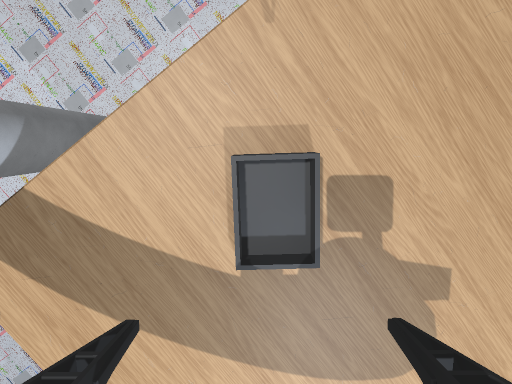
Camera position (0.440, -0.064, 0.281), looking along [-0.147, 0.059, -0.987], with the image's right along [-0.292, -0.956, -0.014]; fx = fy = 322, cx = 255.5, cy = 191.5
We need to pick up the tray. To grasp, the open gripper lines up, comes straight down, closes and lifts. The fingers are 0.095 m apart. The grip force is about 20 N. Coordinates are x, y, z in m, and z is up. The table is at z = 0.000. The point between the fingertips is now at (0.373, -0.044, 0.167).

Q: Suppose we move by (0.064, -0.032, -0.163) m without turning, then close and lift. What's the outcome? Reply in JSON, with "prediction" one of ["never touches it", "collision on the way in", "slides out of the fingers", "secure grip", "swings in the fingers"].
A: {"prediction": "never touches it"}

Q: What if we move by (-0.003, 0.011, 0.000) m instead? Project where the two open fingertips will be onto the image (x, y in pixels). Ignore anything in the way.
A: (114, 339) and (359, 338)

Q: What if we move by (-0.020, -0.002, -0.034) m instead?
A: (181, 319) and (372, 318)
